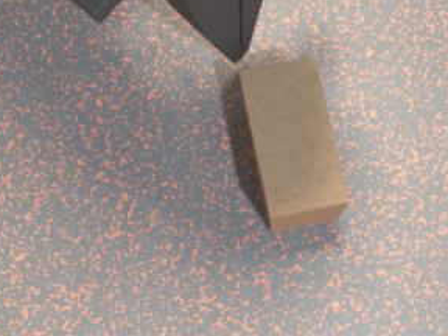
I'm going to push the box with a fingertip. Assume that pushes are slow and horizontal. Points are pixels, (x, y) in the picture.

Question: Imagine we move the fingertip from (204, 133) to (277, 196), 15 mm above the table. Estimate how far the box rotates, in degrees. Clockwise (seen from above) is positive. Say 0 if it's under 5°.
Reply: -17
